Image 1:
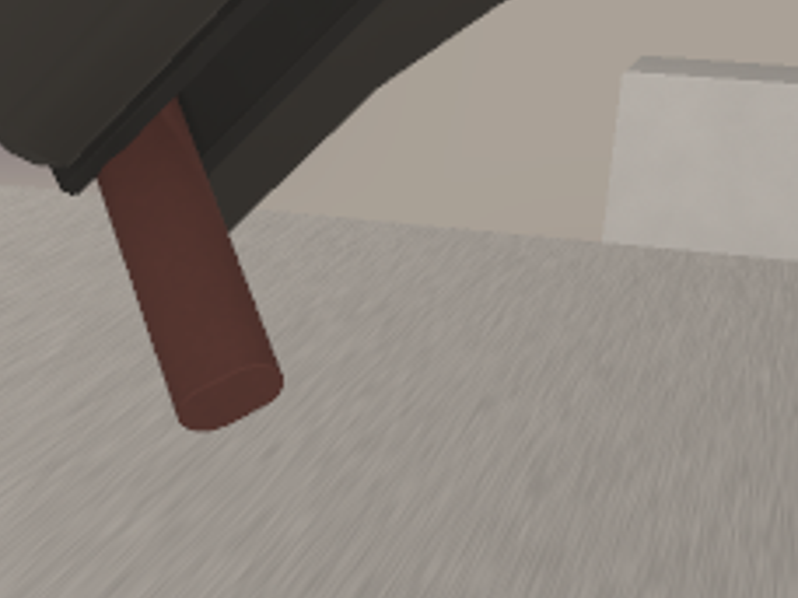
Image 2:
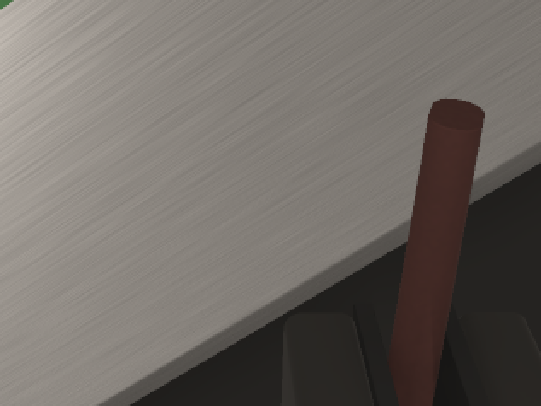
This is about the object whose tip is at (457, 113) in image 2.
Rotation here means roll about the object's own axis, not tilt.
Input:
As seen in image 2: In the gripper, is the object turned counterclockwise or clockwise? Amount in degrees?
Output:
clockwise, 20°
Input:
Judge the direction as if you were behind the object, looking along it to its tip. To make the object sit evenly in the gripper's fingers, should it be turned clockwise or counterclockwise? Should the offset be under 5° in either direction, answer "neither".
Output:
clockwise
